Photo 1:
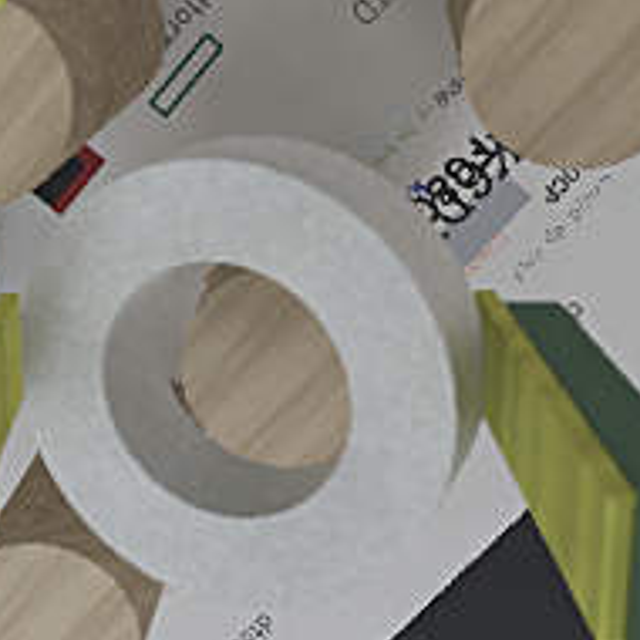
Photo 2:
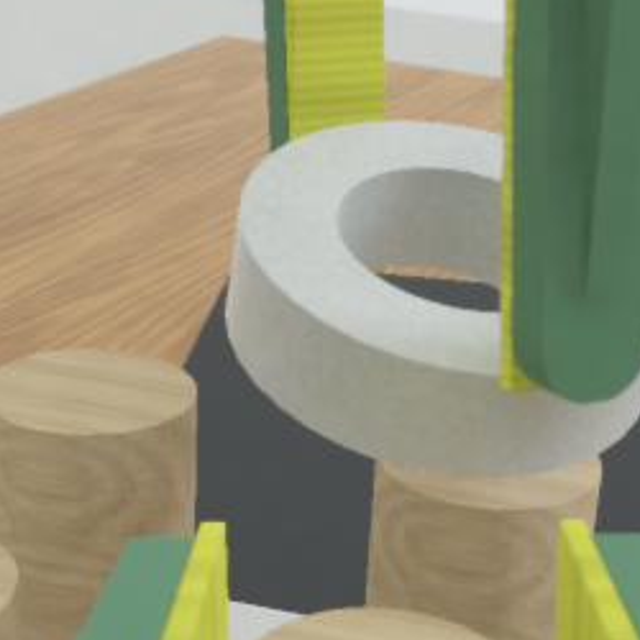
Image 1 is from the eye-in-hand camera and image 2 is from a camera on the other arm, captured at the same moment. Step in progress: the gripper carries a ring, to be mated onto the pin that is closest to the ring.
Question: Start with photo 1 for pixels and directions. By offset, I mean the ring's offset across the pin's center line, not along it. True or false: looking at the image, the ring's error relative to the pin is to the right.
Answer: False

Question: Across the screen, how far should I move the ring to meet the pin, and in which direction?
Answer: 2 mm to the right

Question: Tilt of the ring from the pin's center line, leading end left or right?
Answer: Right

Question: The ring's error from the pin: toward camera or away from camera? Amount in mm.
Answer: Toward camera, 6 mm.

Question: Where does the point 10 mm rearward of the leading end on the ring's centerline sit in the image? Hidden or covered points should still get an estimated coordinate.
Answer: [224, 390]

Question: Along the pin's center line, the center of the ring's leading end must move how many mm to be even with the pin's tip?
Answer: 13 mm

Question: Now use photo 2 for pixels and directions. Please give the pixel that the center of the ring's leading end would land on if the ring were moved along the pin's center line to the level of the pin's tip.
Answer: [426, 468]

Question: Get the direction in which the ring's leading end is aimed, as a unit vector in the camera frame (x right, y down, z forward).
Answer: [-0.16, 0.75, 0.64]

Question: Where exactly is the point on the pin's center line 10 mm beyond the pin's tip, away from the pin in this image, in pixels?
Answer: [499, 356]

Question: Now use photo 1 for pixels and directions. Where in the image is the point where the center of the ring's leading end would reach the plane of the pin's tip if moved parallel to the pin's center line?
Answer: [284, 303]

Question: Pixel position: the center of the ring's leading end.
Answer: [271, 350]

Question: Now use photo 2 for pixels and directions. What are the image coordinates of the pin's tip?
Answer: [489, 456]

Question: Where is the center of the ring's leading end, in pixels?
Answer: [438, 337]

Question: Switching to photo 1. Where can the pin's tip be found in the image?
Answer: [287, 369]

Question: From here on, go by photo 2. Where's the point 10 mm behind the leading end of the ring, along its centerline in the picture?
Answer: [461, 241]

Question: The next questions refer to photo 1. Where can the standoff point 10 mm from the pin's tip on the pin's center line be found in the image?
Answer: [278, 410]

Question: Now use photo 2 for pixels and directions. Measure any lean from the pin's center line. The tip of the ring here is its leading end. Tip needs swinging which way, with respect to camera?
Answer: Toward the camera.

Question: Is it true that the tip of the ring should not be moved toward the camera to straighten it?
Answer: No
